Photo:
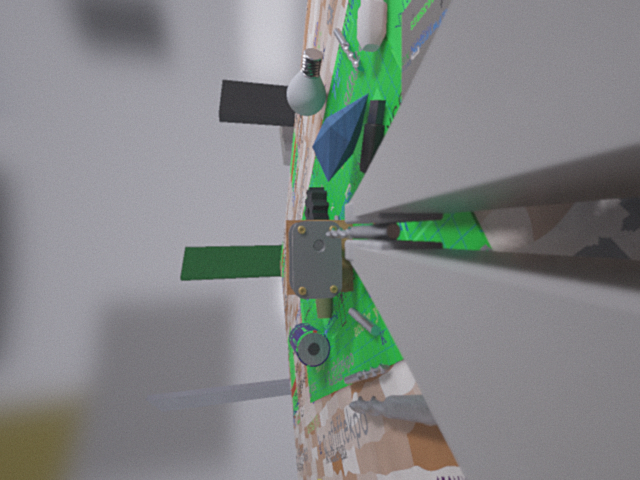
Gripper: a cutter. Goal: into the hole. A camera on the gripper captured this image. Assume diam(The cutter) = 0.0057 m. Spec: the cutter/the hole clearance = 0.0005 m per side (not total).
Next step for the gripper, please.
Move the cutter 2.1 mm left and 7.9 mm down in the image. Then push it straight in.
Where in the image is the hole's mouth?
(319, 245)
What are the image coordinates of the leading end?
(330, 233)
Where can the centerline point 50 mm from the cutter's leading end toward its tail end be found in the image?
(362, 232)
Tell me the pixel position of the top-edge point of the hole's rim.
(319, 240)
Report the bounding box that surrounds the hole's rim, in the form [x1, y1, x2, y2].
[314, 240, 324, 251]
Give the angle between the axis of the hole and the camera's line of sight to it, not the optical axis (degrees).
13°
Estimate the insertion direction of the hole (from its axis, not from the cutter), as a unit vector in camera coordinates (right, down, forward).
[-0.22, -0.02, 0.98]
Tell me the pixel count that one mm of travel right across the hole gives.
1.6
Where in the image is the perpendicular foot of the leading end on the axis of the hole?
(327, 247)
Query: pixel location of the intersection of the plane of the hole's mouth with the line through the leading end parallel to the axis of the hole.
(322, 233)
